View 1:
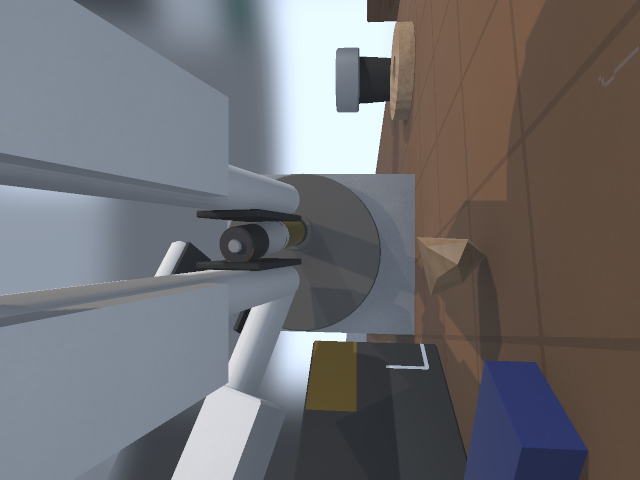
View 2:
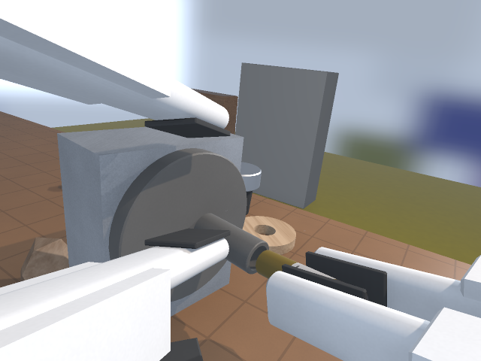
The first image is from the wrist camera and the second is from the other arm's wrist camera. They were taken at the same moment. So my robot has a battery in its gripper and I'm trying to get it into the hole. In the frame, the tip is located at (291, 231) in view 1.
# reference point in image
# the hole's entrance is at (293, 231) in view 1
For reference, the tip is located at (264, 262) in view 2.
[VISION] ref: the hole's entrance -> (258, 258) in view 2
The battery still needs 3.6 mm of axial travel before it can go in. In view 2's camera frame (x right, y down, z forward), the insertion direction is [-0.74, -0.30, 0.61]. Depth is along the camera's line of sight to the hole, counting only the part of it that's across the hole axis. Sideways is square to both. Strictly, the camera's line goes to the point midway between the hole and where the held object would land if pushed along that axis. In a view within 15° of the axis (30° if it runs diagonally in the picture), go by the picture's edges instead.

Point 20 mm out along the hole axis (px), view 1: (284, 226)
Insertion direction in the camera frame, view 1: [0.08, 0.06, 1.00]
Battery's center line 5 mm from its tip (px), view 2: (273, 266)
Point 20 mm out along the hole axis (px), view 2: (298, 281)
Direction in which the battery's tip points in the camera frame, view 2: [-0.62, -0.14, 0.77]
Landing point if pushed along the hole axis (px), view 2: (258, 258)
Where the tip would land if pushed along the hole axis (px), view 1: (293, 231)

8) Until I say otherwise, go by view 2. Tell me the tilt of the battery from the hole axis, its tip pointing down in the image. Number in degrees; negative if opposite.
3

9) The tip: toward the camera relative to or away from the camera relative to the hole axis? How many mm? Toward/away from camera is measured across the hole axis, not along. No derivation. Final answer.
0.2 mm toward

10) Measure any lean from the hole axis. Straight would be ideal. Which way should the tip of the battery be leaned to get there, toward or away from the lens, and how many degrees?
Toward the lens, 15°

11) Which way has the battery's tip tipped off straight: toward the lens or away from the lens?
Away from the lens, by 15°.
